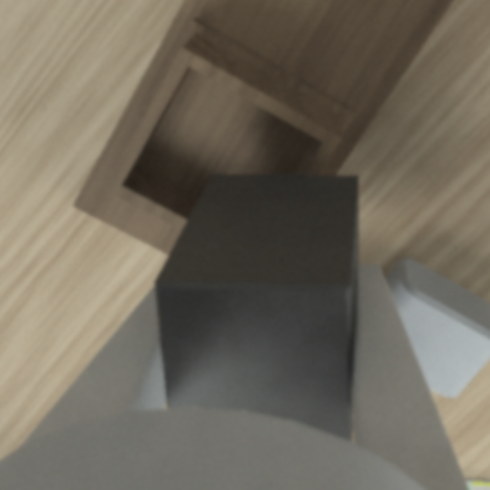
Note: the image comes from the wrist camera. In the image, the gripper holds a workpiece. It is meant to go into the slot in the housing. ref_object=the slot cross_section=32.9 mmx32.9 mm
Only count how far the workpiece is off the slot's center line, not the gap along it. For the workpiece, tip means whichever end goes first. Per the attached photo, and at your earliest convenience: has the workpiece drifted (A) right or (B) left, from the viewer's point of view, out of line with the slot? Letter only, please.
A
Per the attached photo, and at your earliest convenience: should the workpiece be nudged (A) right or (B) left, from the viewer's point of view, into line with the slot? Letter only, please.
B
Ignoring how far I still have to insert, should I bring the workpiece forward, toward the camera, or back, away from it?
I should bring it forward.
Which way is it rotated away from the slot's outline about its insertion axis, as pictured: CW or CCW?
CCW
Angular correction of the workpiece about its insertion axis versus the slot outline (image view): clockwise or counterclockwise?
clockwise
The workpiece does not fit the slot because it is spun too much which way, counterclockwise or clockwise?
counterclockwise
